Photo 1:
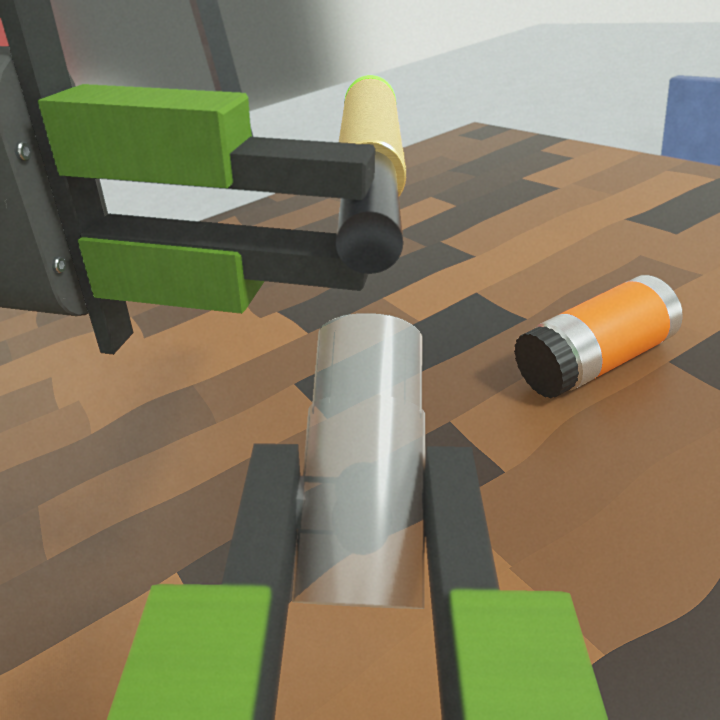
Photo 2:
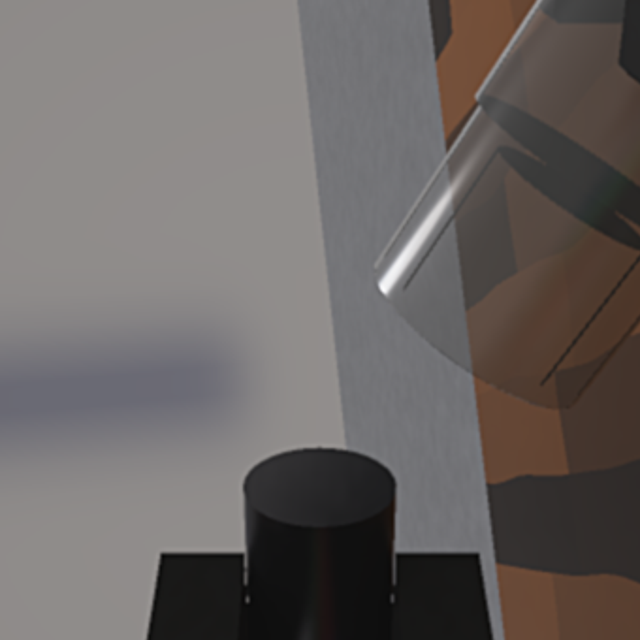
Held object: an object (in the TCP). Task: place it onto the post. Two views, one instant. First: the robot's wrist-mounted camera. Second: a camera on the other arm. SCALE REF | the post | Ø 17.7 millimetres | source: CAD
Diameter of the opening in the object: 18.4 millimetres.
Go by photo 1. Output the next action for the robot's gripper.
Tilt the object's rear end 2° right and 31° toward the camera, pivoting on its leading end. Shift the object 16.8 mm toward the camera. Then push it straight on.
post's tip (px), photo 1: (369, 243)
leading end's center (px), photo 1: (370, 337)
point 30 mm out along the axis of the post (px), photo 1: (369, 301)
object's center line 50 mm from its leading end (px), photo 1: (360, 542)
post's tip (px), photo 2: (319, 484)
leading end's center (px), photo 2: (475, 331)
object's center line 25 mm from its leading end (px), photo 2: (619, 133)
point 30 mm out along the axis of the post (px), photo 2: (319, 233)
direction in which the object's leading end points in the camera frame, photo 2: [-0.51, 0.76, 0.41]
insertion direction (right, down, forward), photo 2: [0.00, 0.90, 0.44]
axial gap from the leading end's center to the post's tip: 18.9 mm
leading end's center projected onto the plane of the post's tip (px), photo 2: (465, 482)
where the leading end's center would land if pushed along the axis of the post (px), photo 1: (370, 299)
